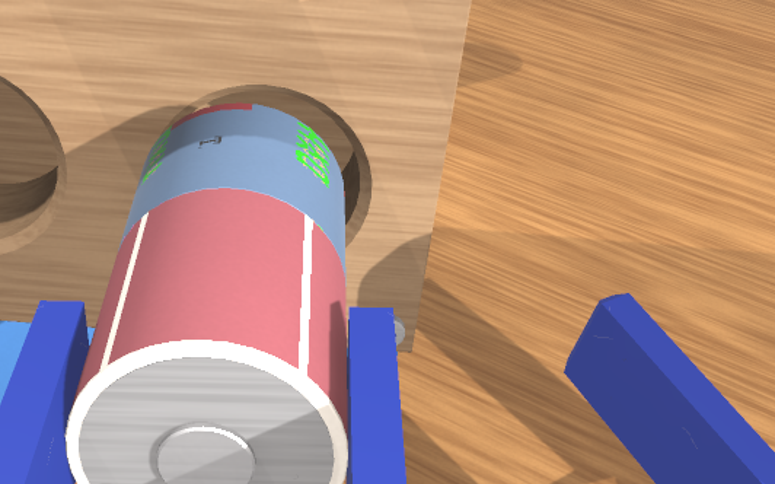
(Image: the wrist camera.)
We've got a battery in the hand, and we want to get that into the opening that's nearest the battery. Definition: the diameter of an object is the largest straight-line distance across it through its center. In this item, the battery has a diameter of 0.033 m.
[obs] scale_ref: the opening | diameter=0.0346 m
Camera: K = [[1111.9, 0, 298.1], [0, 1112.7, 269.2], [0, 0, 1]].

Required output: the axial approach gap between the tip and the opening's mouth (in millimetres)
11.0
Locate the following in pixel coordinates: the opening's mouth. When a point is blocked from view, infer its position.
(259, 187)
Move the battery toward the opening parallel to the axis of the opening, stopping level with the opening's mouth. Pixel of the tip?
(247, 162)
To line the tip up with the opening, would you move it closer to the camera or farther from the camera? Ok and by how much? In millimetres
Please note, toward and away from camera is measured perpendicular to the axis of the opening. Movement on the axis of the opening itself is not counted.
4.6 mm farther
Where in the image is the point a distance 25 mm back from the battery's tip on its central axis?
(230, 282)
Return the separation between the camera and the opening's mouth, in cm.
19.2 cm
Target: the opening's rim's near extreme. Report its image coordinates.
(271, 96)
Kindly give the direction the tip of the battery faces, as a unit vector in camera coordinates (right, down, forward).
[0.03, -0.56, 0.83]
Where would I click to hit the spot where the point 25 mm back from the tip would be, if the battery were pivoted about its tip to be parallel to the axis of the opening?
(230, 282)
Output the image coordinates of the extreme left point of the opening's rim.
(160, 175)
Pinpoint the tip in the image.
(242, 195)
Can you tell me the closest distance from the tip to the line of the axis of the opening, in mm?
5.3
